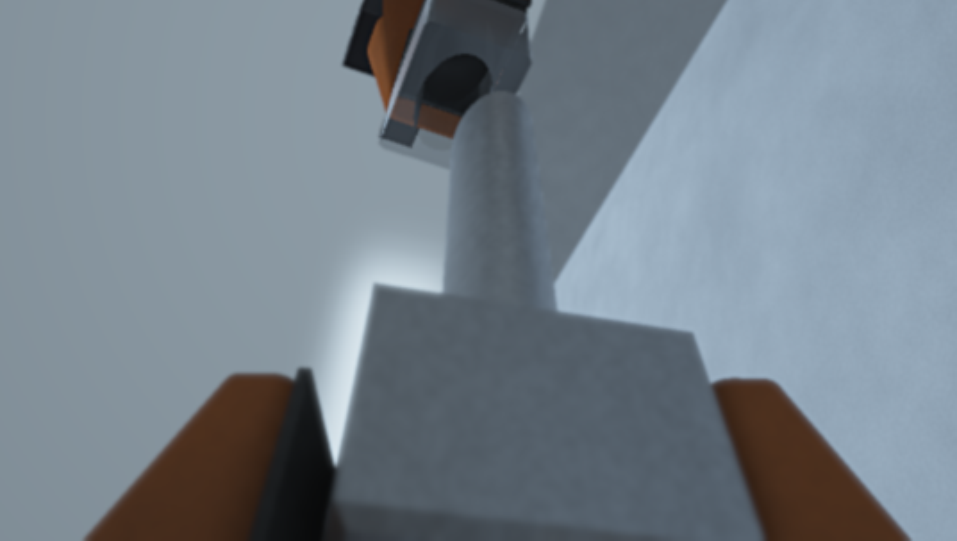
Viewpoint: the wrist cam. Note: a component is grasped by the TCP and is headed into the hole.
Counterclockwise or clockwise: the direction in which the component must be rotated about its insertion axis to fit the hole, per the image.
clockwise
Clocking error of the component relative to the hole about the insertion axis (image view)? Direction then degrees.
CCW 8 deg
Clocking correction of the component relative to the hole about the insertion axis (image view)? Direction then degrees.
CW 8 deg
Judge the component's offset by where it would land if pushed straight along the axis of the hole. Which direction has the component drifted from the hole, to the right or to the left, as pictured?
It has drifted to the right.
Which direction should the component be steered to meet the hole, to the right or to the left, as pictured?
It should be steered to the left.
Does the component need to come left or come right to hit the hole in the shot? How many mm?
Left, 6.3 mm
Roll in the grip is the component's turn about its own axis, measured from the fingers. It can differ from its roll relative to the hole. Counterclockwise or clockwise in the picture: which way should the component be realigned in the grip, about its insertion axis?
counterclockwise
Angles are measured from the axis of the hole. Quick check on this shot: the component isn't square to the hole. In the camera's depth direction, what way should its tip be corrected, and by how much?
Toward the camera, 2°
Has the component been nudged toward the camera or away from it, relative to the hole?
Toward it
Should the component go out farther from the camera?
Yes
